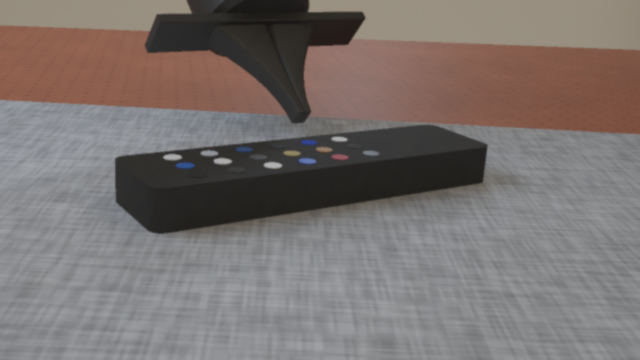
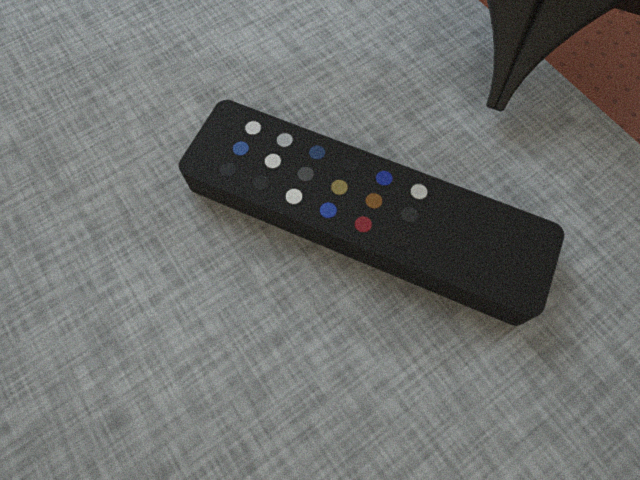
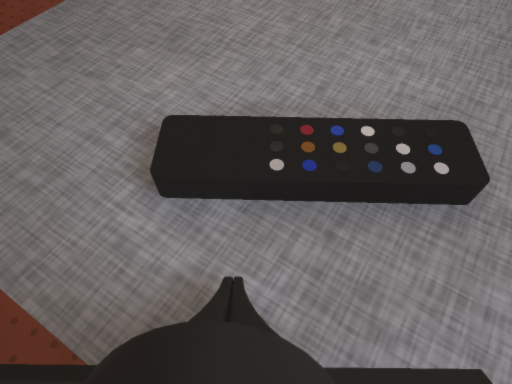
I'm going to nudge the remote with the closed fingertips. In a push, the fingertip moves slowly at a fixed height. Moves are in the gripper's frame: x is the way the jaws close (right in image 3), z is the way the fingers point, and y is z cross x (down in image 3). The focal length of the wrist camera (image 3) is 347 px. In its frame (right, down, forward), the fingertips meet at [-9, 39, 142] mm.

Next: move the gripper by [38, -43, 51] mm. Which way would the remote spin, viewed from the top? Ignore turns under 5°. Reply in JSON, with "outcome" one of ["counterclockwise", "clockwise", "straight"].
{"outcome": "straight"}
